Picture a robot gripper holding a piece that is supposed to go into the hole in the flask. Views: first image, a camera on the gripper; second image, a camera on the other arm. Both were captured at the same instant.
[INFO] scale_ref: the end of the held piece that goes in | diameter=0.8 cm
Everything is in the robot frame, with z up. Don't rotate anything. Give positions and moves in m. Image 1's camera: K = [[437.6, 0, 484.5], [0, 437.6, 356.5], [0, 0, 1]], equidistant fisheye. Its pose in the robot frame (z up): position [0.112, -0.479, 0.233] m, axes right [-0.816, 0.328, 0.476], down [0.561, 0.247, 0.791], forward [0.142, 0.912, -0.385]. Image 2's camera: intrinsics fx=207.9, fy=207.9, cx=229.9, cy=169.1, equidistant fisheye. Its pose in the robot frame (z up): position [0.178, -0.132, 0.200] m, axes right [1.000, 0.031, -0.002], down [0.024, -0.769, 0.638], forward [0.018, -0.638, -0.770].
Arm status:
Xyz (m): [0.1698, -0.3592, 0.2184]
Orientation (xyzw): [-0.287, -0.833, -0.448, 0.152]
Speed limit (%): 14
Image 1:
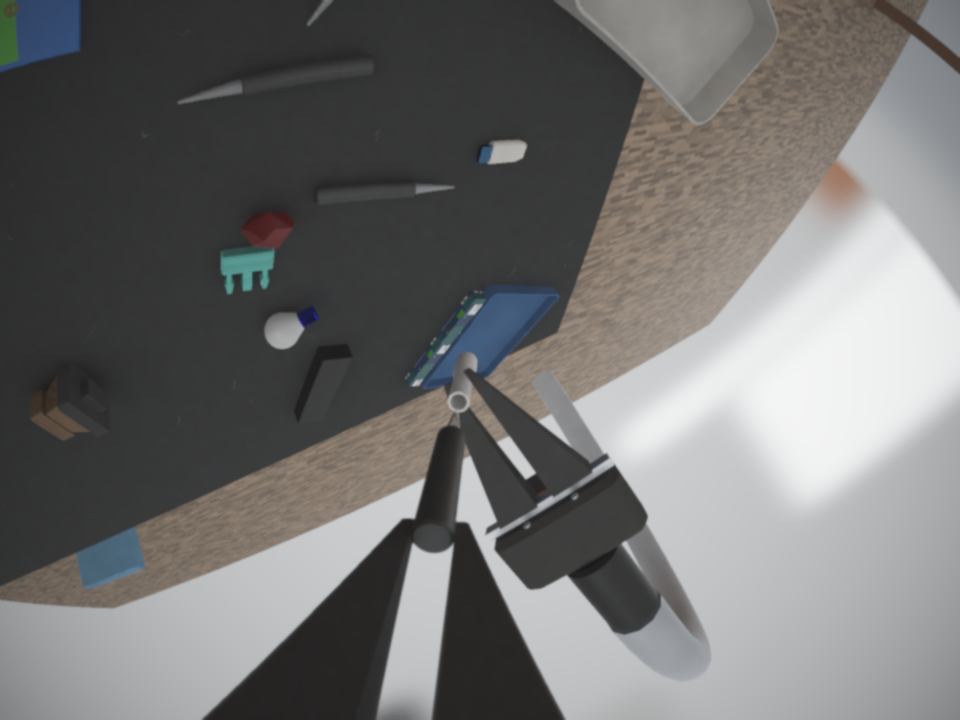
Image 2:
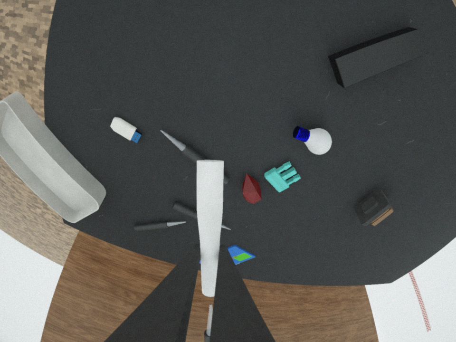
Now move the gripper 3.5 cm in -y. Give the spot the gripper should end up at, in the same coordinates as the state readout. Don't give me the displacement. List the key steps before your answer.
Now at [0.1698, -0.3592, 0.2184]
Move by [0.0000, -0.0350, 0.0000]
x: 0.1698 + 0.0000 = 0.1698
y: -0.3592 - 0.0350 = -0.3942
z: 0.2184 + 0.0000 = 0.2184
Answer: [0.1698, -0.3942, 0.2184]
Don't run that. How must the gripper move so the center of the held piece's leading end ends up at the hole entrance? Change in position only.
[0.0001, 0.0103, -0.0066]
